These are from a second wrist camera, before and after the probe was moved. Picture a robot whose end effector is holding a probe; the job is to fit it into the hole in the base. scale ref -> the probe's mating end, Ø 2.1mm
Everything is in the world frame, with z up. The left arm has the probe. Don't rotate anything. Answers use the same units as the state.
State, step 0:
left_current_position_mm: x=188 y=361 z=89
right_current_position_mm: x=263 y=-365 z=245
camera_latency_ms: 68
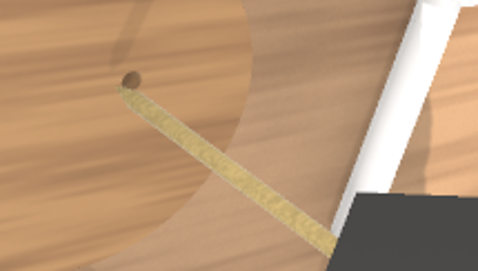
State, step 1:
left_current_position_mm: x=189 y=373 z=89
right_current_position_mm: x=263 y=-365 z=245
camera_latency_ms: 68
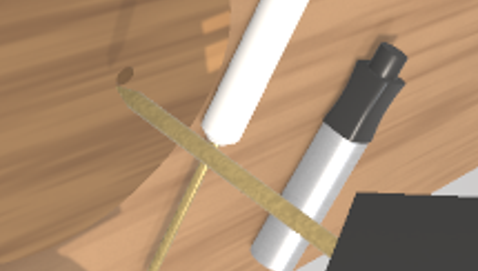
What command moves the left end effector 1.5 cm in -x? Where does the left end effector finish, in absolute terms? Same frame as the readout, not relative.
x=174 y=373 z=89
